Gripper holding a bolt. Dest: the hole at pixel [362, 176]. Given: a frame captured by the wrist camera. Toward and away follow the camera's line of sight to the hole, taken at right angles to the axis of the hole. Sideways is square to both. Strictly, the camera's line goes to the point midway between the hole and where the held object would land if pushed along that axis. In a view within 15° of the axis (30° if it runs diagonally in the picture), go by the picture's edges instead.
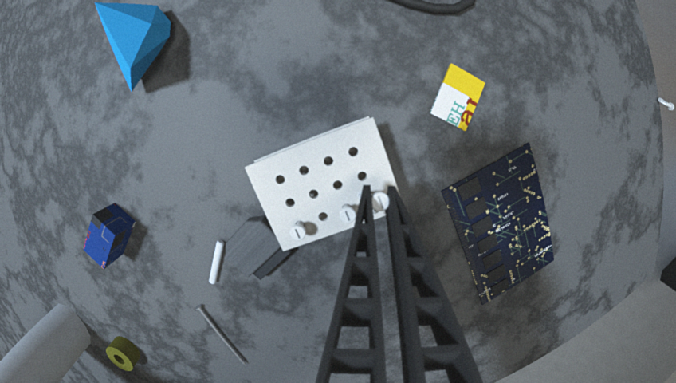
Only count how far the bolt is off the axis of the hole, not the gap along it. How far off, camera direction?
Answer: 8.0 mm too far from the camera.
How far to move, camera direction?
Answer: 8.0 mm toward the camera.
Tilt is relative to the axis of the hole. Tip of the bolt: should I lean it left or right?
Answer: Right.
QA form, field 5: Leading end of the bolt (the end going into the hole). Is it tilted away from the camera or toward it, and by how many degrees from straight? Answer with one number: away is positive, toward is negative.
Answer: 6°
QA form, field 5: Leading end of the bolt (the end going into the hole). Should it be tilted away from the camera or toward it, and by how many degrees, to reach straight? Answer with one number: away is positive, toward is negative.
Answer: -6°
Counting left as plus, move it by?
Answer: -3.8 mm
